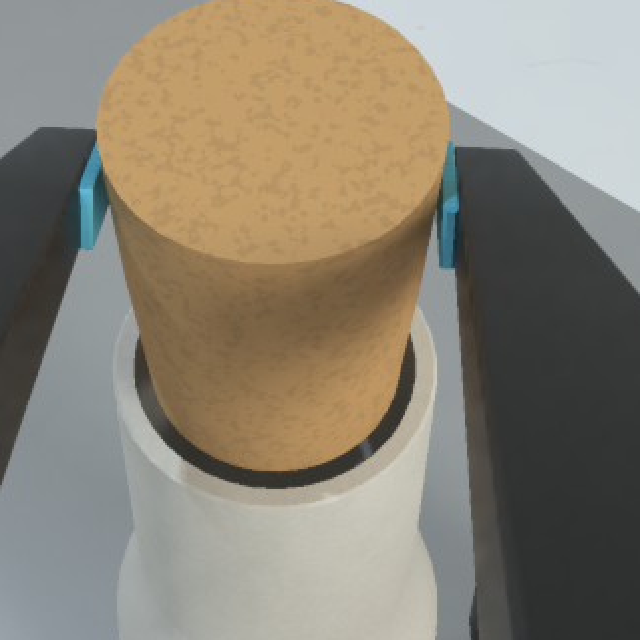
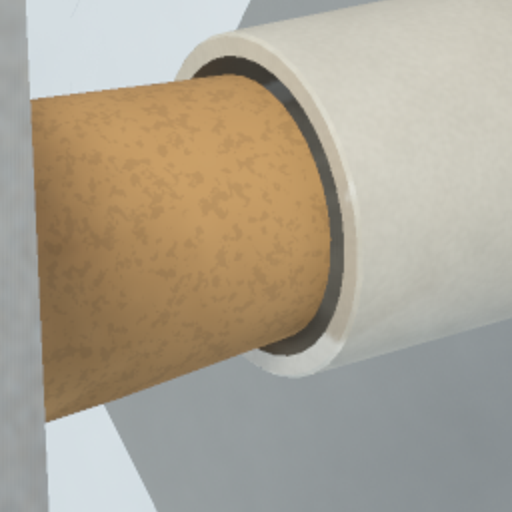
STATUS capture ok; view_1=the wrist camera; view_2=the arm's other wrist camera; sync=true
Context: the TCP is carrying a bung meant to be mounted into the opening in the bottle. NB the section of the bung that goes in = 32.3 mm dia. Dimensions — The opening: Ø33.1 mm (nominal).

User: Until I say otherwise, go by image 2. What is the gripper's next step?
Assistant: It's lined up and straight, so guide it straight in.
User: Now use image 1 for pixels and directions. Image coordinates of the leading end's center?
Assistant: (274, 360)
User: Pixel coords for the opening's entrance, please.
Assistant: (274, 361)
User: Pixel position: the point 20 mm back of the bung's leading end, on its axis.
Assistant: (273, 262)
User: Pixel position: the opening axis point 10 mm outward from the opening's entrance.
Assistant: (274, 314)
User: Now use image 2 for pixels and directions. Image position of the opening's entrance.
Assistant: (250, 207)
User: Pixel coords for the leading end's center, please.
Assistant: (249, 207)
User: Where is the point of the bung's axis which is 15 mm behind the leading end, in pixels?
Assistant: (127, 236)
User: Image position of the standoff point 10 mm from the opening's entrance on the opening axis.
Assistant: (170, 226)
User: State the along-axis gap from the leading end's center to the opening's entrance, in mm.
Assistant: 0.2
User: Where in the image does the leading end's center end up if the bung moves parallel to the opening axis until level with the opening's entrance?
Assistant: (250, 207)
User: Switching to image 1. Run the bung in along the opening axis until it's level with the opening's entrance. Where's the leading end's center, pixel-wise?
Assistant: (274, 360)
